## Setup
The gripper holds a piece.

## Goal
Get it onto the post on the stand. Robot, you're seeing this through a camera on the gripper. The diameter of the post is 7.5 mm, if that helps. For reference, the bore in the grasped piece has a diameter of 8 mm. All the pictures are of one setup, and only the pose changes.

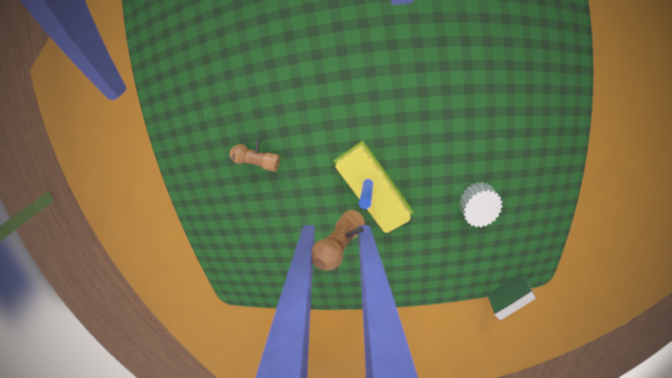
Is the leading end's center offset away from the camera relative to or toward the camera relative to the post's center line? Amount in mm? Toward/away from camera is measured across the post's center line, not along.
Away, 2.0 mm
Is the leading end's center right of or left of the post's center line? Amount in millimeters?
Left, 4.7 mm
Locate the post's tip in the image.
(365, 203)
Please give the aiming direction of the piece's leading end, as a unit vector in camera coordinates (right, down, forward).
[0.44, -0.44, 0.78]

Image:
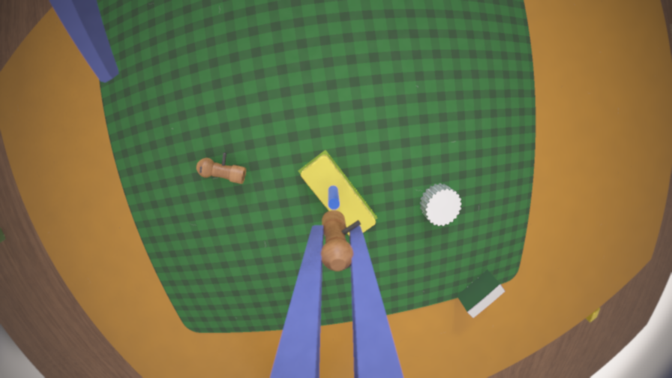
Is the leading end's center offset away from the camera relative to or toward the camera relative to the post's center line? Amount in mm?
Away, 1.5 mm
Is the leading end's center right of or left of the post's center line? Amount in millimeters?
Left, 0.7 mm
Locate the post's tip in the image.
(333, 204)
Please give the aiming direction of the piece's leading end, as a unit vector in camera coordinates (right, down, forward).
[-0.06, -0.41, 0.91]

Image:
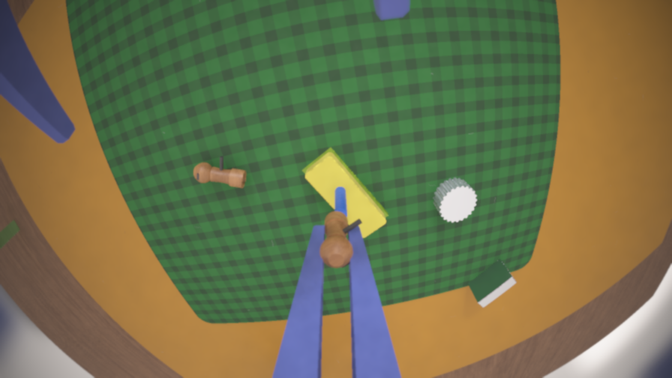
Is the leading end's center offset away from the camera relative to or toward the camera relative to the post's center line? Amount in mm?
Toward, 1.3 mm
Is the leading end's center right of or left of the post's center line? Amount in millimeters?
Left, 2.7 mm
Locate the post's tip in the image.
(341, 214)
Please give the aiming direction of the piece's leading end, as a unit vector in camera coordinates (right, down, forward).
[0.00, -0.33, 0.94]

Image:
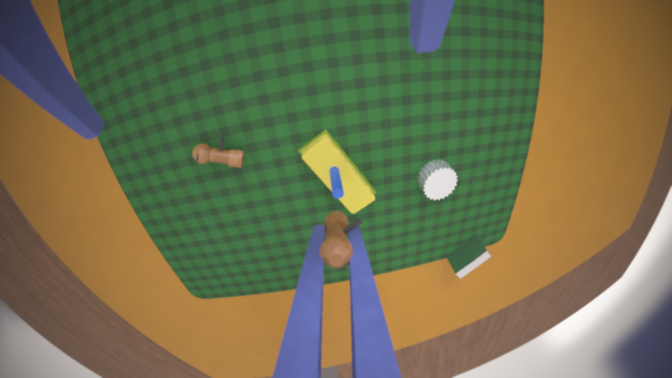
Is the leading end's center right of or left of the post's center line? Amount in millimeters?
Left, 3.8 mm
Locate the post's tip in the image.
(338, 193)
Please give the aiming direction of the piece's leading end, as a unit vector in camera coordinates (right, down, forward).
[0.00, -0.33, 0.94]

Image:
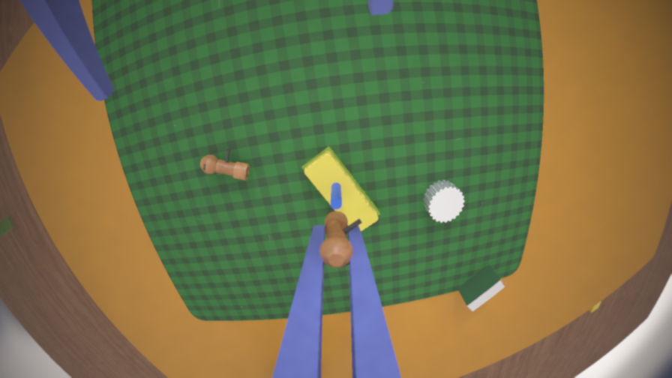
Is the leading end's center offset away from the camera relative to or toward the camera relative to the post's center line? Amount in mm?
0.0 mm
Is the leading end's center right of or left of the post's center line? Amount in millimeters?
0.0 mm
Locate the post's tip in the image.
(336, 204)
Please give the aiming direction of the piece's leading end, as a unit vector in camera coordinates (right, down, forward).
[0.00, -0.33, 0.94]

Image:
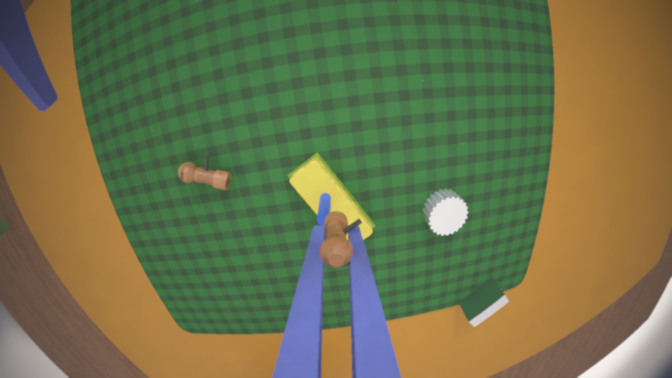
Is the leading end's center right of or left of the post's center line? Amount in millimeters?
Right, 7.3 mm
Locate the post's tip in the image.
(323, 219)
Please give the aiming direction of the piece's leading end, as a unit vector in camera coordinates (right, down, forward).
[0.00, -0.33, 0.94]

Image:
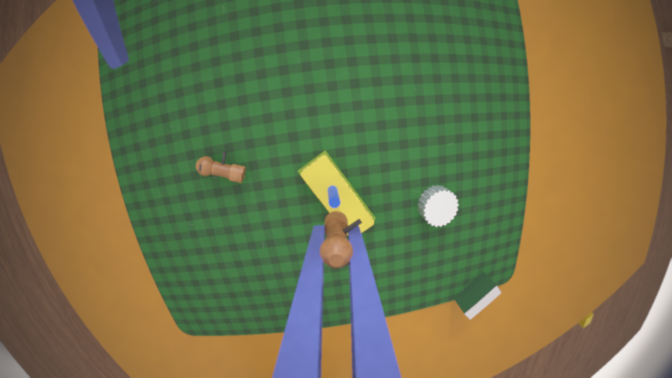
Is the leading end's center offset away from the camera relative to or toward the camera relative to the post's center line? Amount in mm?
Away, 3.6 mm
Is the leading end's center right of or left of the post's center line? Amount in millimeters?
Left, 0.8 mm
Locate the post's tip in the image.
(334, 202)
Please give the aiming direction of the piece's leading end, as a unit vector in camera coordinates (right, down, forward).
[0.00, -0.33, 0.94]

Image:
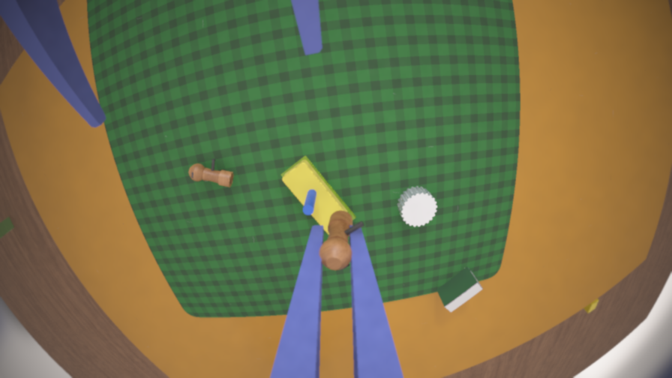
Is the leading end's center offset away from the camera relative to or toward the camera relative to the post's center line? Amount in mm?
Toward, 12.9 mm
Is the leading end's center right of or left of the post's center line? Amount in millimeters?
Right, 20.9 mm
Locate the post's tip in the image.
(308, 210)
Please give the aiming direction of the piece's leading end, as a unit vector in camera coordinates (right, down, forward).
[0.10, -0.39, 0.92]
